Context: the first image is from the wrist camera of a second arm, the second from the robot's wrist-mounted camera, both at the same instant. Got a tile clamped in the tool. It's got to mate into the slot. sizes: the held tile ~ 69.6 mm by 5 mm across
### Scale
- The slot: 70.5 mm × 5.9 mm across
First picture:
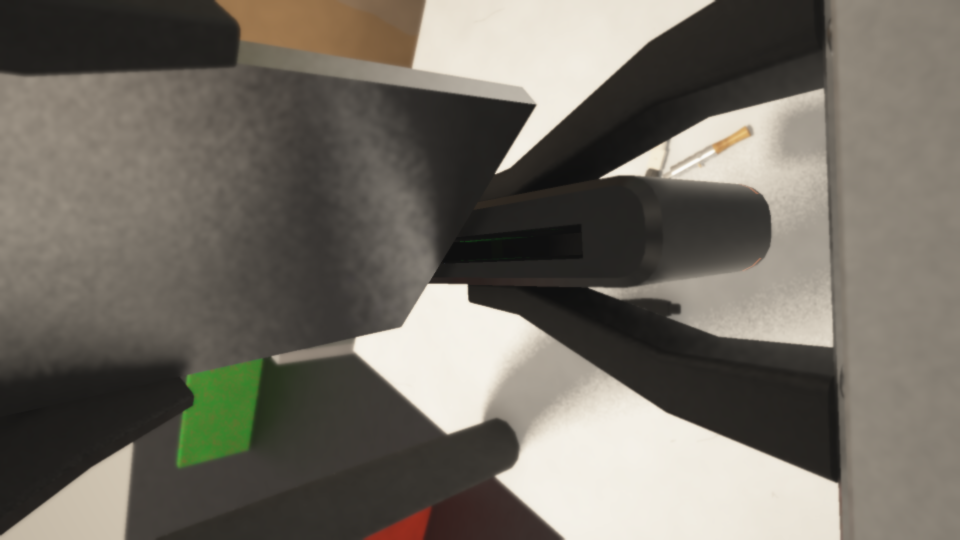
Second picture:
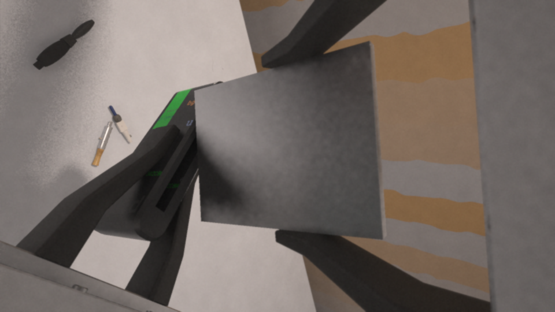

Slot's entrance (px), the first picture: (460, 249)
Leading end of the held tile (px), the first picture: (451, 230)
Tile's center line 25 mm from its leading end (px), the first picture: (345, 239)
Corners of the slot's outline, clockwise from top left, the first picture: (386, 244), (581, 223), (583, 258), (388, 265)
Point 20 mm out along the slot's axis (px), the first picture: (378, 254)
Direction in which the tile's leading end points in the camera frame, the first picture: [0.76, -0.12, 0.64]
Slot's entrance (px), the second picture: (192, 150)
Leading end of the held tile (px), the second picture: (201, 155)
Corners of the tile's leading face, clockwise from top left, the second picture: (194, 90), (201, 92), (207, 219), (200, 221)
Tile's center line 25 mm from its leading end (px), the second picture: (235, 152)
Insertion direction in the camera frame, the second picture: [-0.86, 0.06, 0.51]
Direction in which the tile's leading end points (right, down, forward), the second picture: [-0.82, 0.06, 0.56]
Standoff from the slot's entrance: 2.3 mm
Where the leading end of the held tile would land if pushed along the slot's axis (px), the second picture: (198, 155)
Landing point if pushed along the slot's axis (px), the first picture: (459, 230)
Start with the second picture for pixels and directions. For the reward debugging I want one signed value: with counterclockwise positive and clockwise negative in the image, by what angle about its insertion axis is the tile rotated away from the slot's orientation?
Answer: 39°
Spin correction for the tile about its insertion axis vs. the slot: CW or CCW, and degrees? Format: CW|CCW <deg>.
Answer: CW 39
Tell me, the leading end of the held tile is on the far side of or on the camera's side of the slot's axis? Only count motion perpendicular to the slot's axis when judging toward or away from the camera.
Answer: Far side
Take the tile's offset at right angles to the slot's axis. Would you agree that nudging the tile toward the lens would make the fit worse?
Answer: No
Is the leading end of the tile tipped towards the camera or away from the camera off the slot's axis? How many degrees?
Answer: 4° away
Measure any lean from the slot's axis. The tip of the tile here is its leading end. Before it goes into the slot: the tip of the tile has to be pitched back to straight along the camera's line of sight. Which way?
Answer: Toward the lens
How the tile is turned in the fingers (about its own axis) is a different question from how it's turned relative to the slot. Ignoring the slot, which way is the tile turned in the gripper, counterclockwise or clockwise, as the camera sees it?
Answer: It's turned clockwise in the gripper.
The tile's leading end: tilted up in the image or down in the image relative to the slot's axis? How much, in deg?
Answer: 0°
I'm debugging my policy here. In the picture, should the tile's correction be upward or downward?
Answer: Upward
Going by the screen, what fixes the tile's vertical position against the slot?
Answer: Bring it higher
